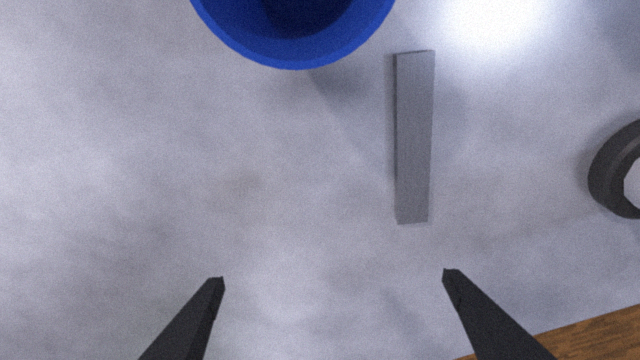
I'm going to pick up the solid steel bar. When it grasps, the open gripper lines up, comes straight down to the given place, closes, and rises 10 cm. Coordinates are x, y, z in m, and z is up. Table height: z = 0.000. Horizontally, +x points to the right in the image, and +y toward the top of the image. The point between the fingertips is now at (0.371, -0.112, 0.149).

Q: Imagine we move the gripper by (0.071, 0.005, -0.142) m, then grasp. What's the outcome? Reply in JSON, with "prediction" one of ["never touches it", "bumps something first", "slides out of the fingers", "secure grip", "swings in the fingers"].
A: {"prediction": "secure grip"}

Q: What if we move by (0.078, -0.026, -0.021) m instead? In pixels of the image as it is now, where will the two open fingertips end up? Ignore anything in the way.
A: (393, 289) and (570, 282)

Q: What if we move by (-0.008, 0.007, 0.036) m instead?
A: (166, 348) and (459, 338)
